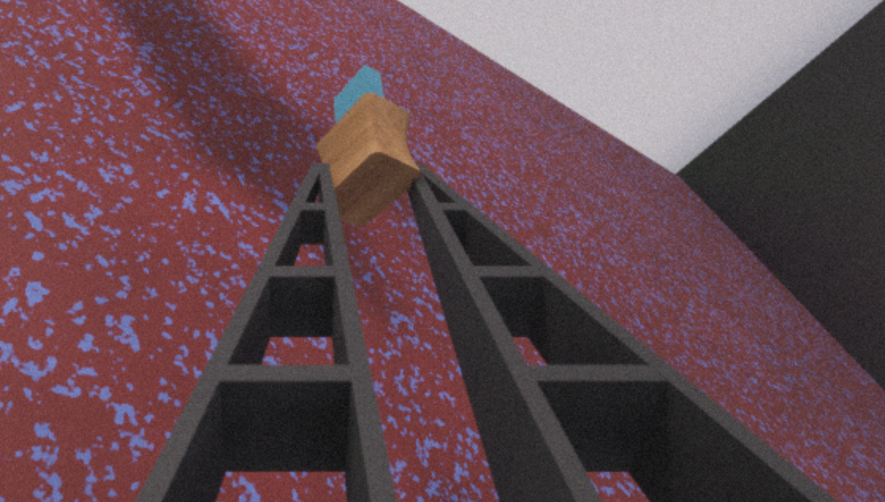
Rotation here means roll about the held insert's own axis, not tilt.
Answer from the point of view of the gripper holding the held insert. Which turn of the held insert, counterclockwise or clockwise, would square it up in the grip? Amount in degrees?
Counterclockwise, 32 deg
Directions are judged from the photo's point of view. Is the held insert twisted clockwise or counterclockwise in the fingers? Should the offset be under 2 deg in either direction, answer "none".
Clockwise
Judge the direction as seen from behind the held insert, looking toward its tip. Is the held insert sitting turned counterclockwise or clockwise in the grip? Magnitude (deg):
Clockwise, 32 deg
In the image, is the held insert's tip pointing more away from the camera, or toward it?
Away
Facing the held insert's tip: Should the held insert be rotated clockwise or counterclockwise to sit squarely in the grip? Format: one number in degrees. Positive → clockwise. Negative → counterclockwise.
32
